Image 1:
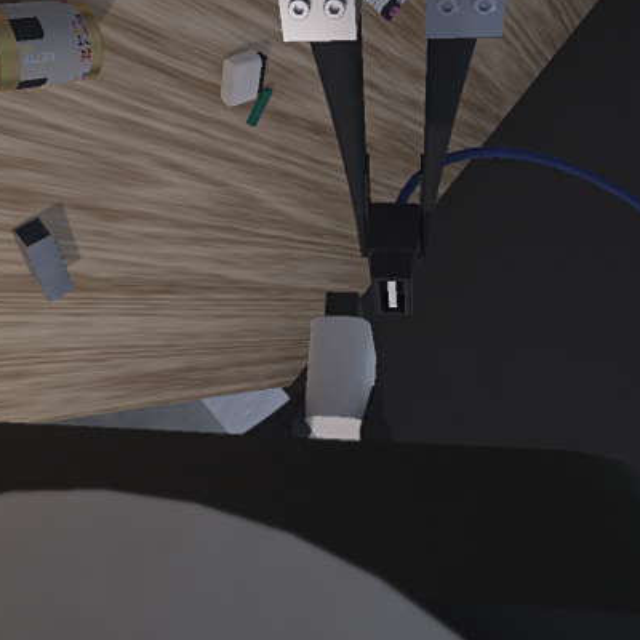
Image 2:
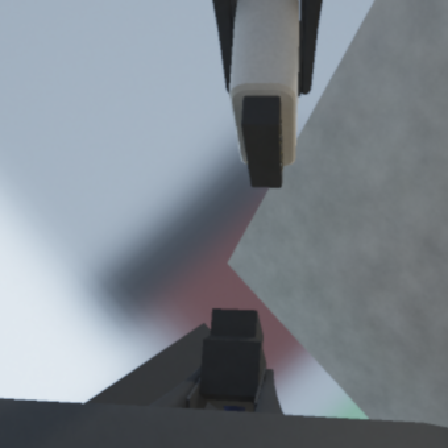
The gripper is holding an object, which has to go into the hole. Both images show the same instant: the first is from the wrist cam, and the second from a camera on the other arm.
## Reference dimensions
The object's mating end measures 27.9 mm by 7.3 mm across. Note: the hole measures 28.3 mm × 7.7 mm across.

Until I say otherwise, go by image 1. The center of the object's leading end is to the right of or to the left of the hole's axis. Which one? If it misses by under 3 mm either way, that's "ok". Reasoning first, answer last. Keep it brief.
Leading end at (347, 313), hole at (392, 297)
Gap along the axis ≈ 23.7 mm
Pushed straight in, it lands at (353, 221)
Its miss has a component of 42.1 px to the left
Scale that way ≈ 3.61 px/mm
Offset = 42.1 / 3.61 = 11.7 mm
Answer: left

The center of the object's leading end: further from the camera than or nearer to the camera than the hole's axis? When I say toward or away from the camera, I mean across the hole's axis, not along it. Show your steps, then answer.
Image 1: leading end at (347, 313), hole at (392, 297)
Image 2: leading end at (263, 160), hole at (240, 323)
Let g be the gap along the axis, d the offset away from image 1's camera, and s the offset to the right in image 1
s ≈ -11.6 mm
In image 1 it looks 4.1 mm out along the axis: 0.94 g + 0.35 d + 0.01 s = 4.1
In image 2 it looks 34.8 mm out along the axis: 0.98 g - 0.22 d - 0.04 s = 34.8
Solving: g = 23.5 mm, d = -51.2 mm
Answer: nearer

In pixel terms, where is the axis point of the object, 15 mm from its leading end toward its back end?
(343, 374)

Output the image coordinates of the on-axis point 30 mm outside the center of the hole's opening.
(387, 391)

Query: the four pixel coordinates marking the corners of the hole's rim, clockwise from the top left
(377, 280), (404, 280), (405, 313), (381, 312)

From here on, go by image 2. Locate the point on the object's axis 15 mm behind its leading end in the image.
(267, 96)

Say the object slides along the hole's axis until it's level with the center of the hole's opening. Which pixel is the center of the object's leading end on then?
(257, 267)
